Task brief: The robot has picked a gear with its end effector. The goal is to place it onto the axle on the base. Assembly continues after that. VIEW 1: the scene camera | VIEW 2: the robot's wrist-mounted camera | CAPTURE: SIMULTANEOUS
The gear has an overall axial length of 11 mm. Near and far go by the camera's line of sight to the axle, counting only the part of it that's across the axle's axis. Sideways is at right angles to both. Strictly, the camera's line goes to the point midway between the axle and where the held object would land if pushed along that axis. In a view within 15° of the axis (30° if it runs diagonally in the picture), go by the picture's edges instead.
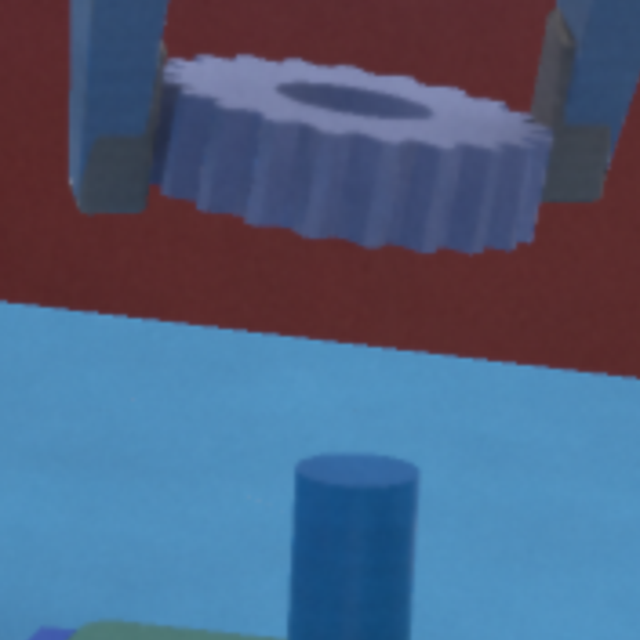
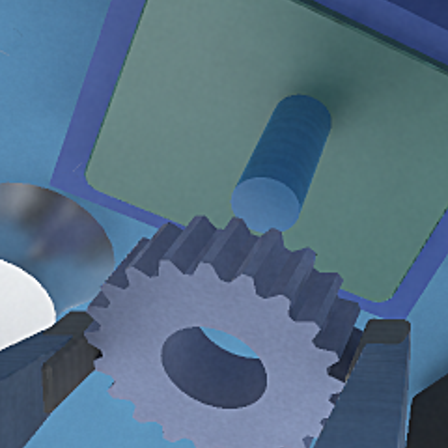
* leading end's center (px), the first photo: (335,202)
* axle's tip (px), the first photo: (357,469)
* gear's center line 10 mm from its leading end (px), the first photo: (353,106)
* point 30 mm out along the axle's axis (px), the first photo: (373,183)
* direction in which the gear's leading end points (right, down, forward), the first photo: [-0.13, 0.94, 0.32]
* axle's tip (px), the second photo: (265,206)
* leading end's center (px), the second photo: (243,319)
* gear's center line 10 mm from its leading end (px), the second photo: (215,366)
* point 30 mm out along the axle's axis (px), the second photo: (216,319)
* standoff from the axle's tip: 28 mm
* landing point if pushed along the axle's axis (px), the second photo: (284,215)
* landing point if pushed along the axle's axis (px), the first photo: (321,465)

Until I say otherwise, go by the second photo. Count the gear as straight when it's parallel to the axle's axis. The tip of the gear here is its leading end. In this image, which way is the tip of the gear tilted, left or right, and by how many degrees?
Right, 7 degrees

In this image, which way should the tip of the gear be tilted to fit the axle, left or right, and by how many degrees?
Left, 7 degrees

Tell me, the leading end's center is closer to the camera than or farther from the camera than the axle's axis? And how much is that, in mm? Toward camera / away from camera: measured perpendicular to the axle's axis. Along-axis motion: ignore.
1 mm farther

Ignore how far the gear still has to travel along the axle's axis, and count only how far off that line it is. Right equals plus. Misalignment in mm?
4 mm

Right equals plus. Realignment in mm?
-4 mm

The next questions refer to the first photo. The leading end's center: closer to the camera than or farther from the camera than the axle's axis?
farther
